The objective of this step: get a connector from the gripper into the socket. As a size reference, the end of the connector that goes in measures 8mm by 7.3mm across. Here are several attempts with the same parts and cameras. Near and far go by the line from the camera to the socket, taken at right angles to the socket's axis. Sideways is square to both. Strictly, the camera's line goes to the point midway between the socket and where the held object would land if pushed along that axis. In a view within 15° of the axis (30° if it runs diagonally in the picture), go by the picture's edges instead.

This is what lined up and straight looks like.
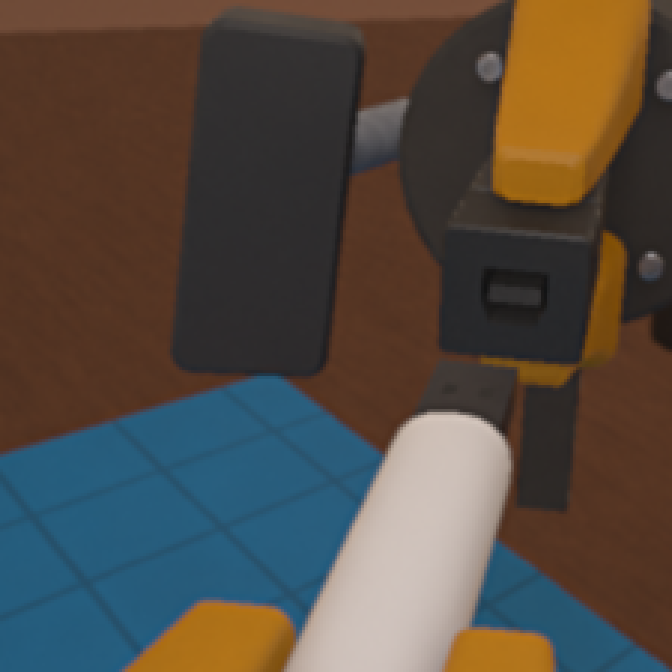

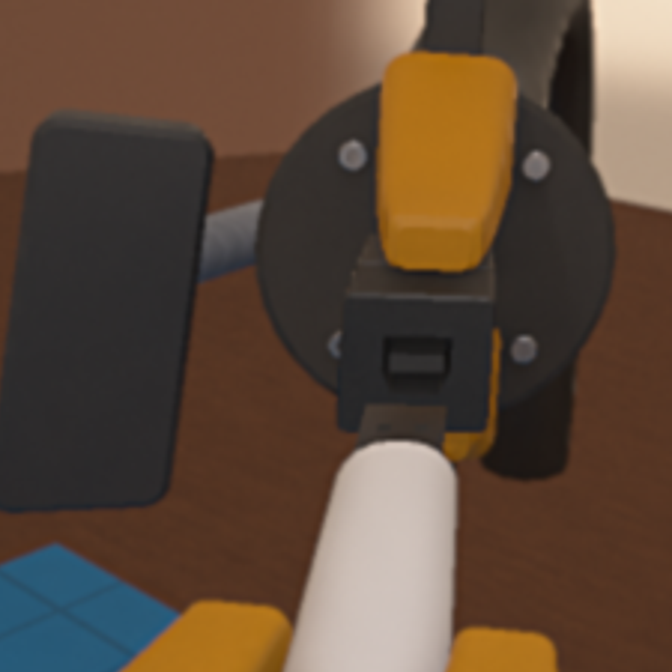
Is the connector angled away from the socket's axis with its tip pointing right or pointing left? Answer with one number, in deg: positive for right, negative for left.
0
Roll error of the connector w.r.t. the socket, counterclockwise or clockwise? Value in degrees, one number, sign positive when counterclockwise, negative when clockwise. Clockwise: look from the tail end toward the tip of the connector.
0
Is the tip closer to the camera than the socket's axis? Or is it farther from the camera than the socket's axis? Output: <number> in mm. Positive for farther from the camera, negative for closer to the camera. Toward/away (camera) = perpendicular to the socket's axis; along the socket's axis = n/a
0.0

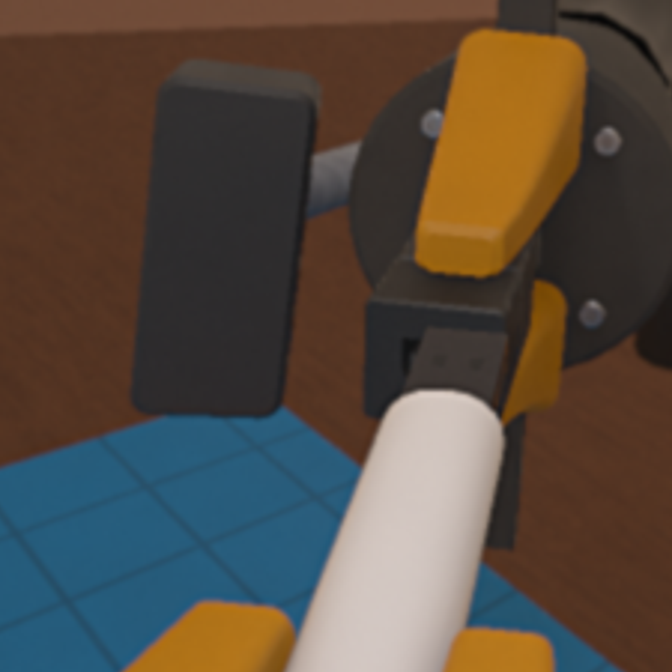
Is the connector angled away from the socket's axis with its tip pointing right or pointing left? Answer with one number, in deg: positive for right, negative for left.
-4
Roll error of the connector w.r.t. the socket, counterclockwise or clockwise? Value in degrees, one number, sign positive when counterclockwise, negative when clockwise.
0
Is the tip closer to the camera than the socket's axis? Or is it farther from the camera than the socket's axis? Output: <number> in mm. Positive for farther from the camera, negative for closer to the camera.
-18.6

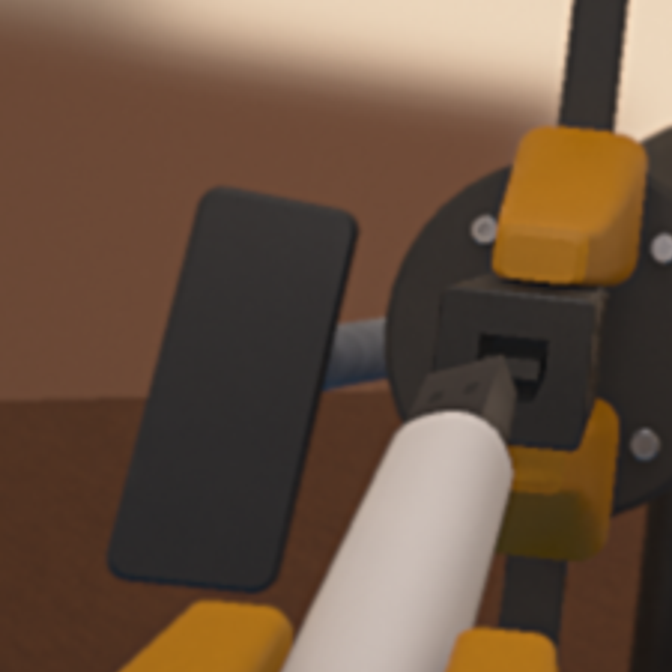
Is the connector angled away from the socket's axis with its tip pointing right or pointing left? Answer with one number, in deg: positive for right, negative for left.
+1
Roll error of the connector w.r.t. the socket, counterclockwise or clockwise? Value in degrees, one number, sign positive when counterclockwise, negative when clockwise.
+22
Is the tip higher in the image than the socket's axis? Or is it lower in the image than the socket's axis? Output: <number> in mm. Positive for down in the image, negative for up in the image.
+0.5

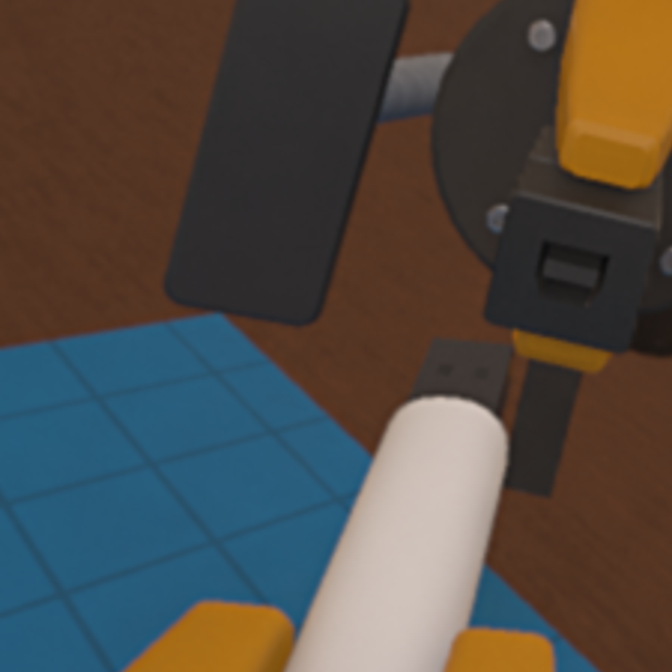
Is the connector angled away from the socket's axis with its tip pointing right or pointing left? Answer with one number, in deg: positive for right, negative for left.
-2
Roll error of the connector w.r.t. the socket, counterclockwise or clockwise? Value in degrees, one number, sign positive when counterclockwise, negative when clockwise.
+8
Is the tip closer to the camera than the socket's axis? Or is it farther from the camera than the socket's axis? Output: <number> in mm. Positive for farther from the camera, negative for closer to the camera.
+4.1

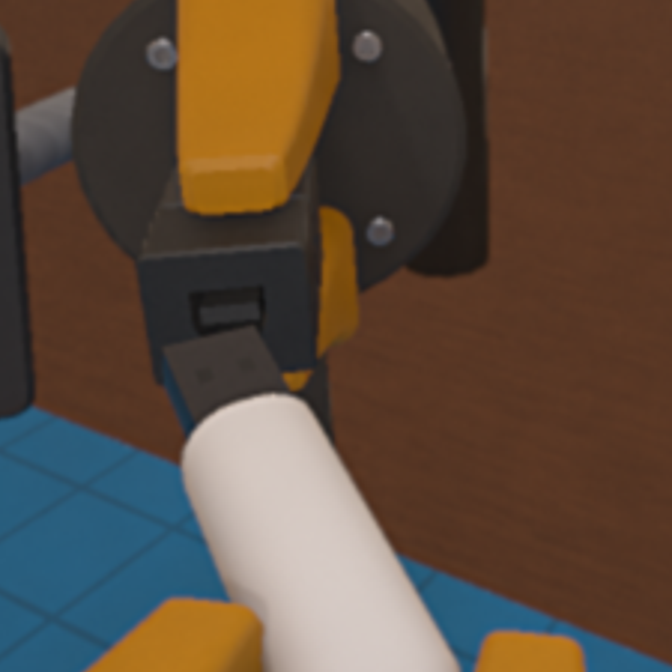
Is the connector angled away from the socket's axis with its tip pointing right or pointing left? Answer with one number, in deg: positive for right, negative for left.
-22
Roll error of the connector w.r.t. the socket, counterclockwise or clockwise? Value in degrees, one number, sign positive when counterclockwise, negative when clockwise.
-4
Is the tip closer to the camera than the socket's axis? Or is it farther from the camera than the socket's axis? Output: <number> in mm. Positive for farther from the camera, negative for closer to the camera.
-9.0

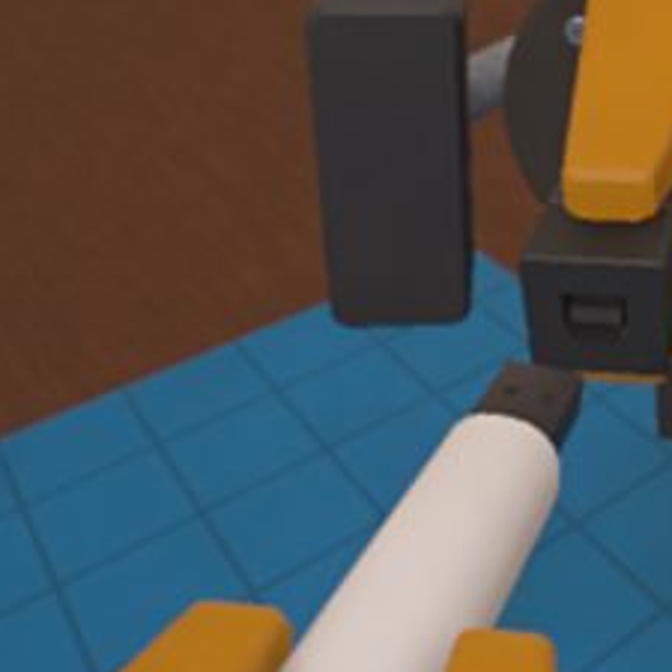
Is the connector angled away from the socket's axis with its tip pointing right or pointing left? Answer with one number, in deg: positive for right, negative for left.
+6
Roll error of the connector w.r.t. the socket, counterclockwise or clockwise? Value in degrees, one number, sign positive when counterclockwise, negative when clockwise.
-8
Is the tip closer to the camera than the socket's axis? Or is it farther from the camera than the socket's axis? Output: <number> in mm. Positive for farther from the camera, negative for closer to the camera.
-7.3

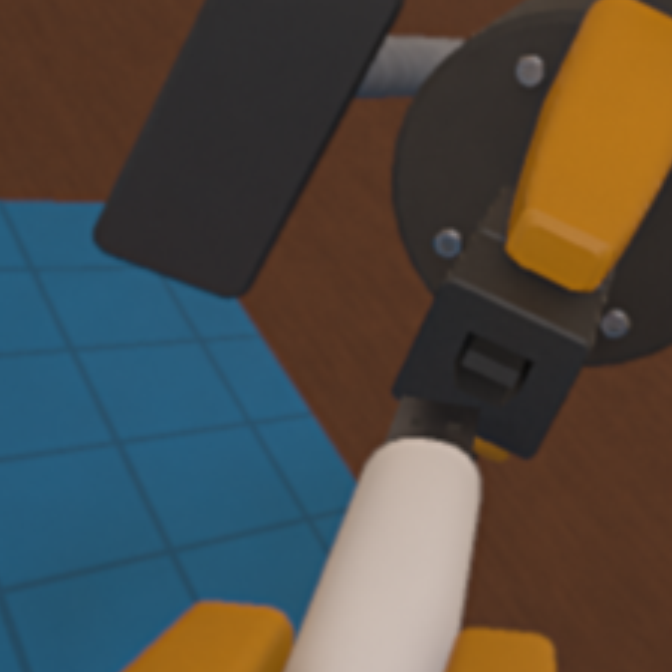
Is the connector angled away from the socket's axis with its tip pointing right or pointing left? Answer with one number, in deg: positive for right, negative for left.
-5
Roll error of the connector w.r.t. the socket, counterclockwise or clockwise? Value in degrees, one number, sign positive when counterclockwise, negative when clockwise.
+14
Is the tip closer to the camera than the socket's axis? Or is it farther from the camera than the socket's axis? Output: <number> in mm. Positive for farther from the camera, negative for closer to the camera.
+2.0
